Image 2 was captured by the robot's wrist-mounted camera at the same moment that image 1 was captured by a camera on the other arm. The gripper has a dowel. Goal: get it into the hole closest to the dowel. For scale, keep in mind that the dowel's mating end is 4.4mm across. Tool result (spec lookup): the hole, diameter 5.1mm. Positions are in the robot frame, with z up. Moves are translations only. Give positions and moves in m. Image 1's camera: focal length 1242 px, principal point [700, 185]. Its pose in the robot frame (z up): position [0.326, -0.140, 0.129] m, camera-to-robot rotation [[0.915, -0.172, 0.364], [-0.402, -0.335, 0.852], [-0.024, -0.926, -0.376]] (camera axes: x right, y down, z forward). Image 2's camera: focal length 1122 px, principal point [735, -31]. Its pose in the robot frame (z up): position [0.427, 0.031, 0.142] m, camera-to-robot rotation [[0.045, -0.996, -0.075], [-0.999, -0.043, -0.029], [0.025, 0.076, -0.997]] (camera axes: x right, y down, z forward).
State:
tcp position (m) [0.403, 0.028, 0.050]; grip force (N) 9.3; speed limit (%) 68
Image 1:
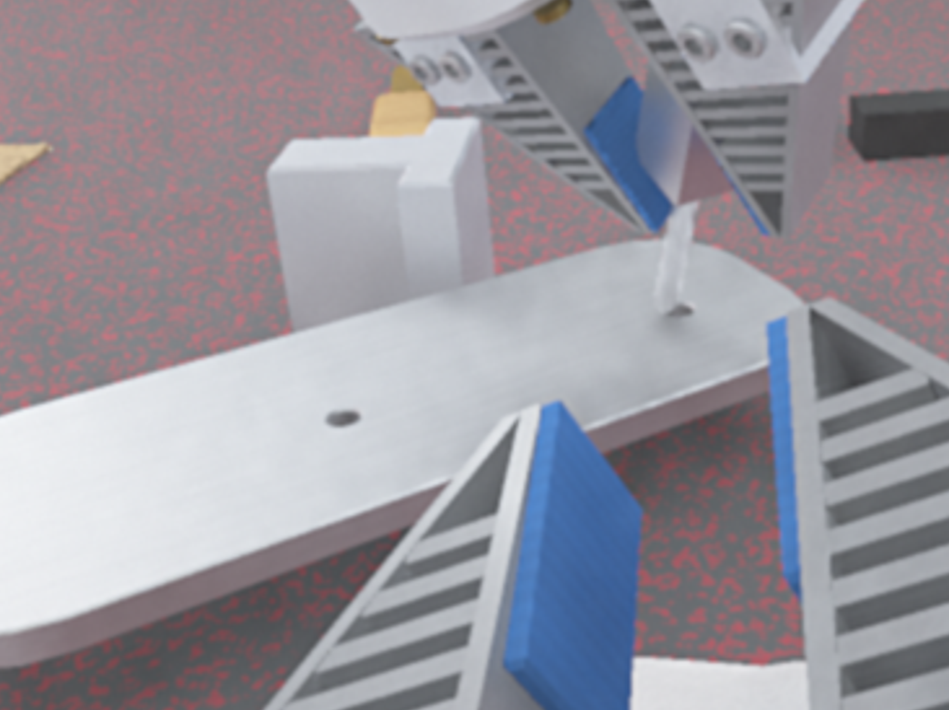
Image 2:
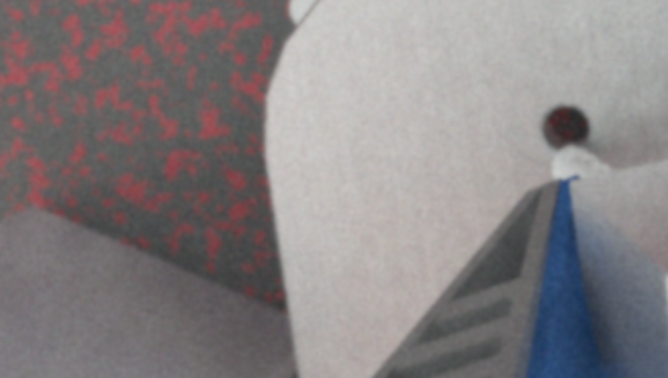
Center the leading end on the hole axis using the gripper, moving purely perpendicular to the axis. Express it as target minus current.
[0.003, 0.000, 0.000]
